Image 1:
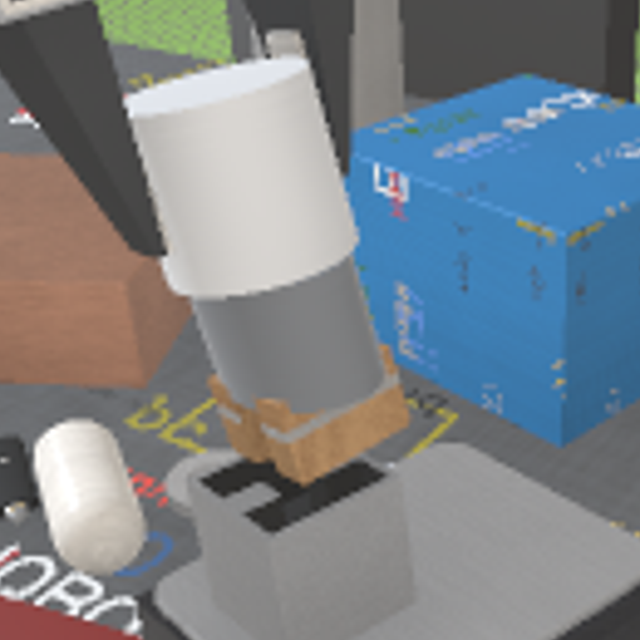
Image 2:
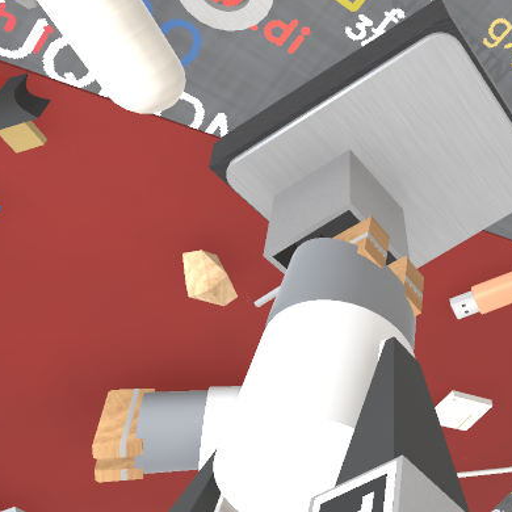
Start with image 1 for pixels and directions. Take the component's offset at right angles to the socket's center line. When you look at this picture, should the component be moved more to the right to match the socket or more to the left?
left
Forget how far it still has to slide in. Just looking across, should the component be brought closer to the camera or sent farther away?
closer
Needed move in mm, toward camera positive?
3 mm
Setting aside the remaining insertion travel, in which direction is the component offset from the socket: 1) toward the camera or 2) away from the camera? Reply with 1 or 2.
2
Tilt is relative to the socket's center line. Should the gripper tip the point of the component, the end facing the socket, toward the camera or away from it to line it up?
Away from it
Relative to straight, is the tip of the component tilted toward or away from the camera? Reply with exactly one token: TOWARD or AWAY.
TOWARD
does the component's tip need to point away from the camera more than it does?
yes
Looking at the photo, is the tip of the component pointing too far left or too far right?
It's pointing too far right.
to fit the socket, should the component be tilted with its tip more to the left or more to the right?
left
